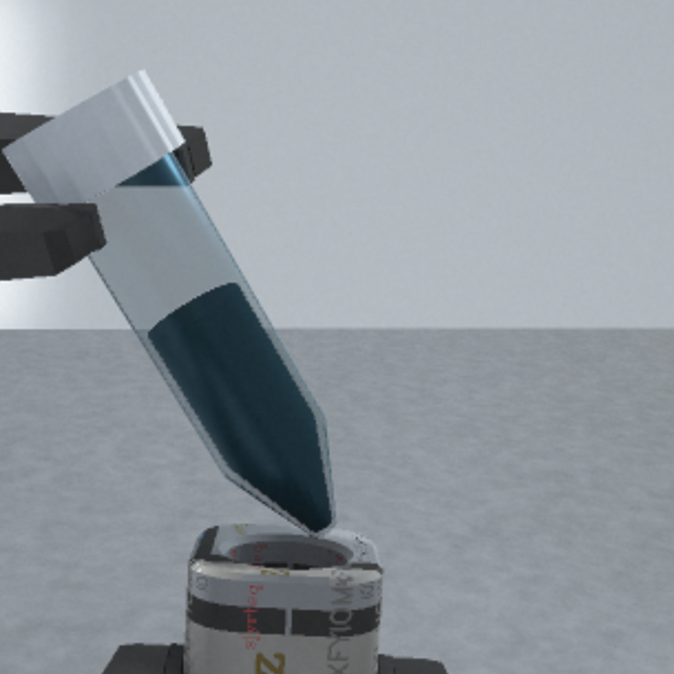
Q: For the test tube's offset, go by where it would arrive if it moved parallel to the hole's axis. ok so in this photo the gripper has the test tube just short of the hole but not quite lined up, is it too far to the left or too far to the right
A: too far to the right
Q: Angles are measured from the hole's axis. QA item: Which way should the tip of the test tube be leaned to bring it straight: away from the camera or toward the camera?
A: The tip should be leaned 14° toward the camera.
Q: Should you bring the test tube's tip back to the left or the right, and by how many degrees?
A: The left, 31°
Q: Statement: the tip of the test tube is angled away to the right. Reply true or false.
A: true
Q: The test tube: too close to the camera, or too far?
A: Too far
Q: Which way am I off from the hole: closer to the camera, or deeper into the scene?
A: Deeper into the scene.
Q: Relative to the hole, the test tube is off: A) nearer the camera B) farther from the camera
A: B
